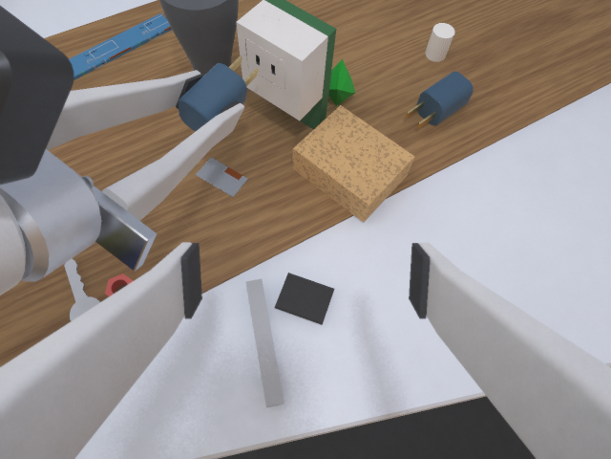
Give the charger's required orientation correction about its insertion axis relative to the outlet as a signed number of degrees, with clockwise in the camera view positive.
-13°
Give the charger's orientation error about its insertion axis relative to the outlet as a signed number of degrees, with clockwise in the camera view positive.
13°
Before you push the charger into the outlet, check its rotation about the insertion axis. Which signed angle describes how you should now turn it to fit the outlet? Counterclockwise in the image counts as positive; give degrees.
+13°
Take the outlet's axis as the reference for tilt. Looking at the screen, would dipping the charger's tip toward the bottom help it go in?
Yes
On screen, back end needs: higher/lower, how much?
Higher, 2°
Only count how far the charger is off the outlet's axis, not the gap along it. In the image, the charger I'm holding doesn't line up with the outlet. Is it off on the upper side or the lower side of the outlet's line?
upper
